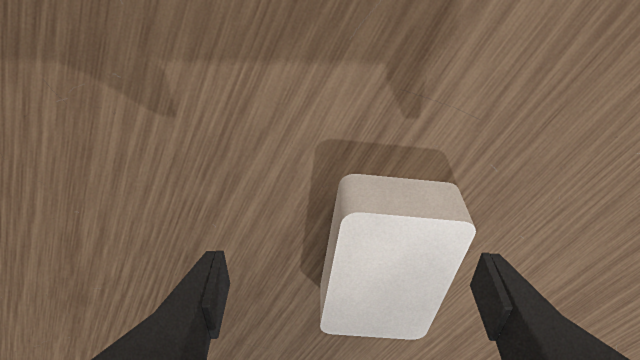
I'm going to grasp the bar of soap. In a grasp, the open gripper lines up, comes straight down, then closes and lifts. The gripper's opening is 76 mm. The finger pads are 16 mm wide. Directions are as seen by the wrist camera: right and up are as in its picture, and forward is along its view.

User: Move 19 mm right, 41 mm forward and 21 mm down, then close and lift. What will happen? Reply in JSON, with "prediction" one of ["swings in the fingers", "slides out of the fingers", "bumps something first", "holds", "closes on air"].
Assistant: {"prediction": "closes on air"}

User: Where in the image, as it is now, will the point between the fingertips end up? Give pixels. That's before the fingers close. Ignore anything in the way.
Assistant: (391, 298)

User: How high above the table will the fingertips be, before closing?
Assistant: 27 mm
